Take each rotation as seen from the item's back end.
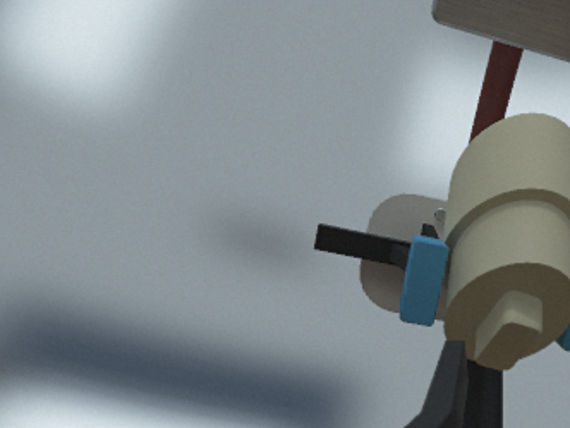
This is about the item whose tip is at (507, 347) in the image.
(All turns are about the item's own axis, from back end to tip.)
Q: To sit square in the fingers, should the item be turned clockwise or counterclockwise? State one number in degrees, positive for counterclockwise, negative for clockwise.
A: -10

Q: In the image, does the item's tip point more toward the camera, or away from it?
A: Toward
